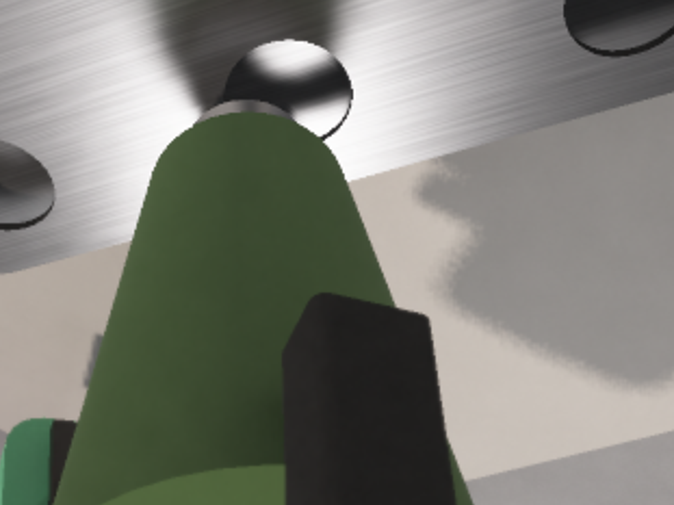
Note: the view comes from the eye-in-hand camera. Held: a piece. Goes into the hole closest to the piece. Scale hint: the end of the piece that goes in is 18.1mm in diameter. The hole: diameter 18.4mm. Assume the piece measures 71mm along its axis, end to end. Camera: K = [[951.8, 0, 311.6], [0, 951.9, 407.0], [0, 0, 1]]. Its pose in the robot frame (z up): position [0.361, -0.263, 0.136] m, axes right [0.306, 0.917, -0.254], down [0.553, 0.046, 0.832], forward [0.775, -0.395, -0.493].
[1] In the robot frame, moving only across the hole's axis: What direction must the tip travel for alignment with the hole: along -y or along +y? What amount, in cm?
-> 0.69 cm +y
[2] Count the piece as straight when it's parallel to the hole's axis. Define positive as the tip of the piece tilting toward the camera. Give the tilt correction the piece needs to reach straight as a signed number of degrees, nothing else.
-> 3
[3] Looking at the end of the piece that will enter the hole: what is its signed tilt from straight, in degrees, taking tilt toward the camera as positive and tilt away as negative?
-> -3°
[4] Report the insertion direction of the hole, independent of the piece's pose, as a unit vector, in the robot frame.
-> [0.00, -0.30, -0.95]
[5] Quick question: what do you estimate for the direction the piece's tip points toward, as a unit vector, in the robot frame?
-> [0.04, -0.35, -0.94]
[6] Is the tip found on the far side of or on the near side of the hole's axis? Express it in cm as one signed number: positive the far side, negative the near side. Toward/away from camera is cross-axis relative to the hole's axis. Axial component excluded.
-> 0.45
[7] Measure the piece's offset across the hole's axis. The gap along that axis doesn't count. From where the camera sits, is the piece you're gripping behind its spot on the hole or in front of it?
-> Behind
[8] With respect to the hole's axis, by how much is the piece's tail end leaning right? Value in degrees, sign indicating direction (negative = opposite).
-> 2
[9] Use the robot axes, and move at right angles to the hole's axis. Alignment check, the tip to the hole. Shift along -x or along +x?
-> -x
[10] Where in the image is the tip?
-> (246, 152)
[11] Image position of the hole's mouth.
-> (288, 98)
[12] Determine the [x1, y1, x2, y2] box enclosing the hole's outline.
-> [224, 40, 352, 150]
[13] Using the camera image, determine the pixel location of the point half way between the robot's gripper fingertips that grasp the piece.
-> (259, 491)
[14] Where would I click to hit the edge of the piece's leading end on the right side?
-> (306, 151)
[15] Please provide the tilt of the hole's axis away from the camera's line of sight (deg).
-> 36
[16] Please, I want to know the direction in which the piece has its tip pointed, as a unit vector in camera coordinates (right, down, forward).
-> [-0.07, -0.77, 0.63]
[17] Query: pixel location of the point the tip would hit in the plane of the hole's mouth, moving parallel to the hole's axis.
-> (246, 124)
